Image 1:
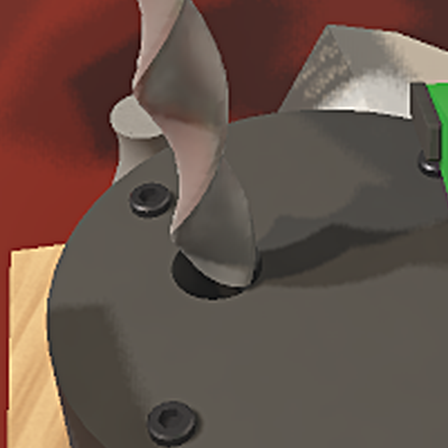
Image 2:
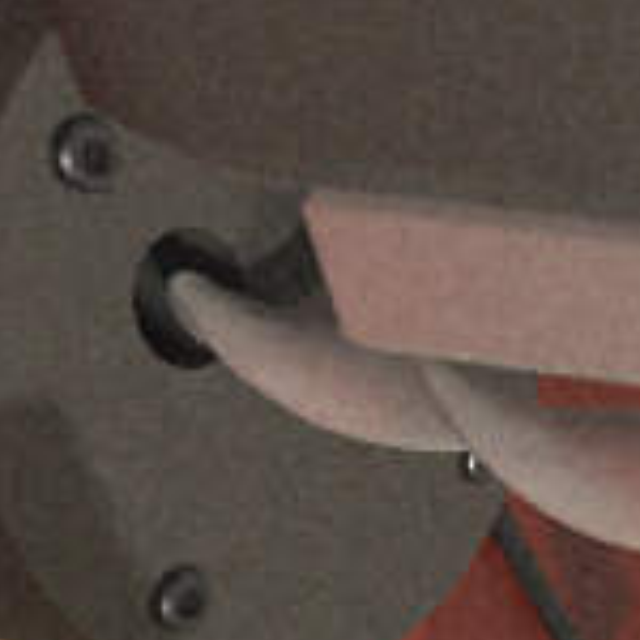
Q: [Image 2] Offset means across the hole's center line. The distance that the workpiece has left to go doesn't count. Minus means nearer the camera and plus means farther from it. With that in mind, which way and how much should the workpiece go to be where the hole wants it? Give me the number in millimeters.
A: -0.8 mm
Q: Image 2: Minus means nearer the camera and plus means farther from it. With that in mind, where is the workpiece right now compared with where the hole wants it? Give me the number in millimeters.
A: +0.8 mm
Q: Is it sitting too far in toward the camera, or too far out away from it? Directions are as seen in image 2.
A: Too far out away from it
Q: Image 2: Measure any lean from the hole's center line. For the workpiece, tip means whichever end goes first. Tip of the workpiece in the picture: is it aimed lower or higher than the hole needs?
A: higher
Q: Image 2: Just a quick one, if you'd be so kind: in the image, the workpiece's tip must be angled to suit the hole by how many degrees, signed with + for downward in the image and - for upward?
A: +9°
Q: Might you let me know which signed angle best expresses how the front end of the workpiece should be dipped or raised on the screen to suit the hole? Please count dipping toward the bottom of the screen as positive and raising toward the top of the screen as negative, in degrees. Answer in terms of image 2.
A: +9°
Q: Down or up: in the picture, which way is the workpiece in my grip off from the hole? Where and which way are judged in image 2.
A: down
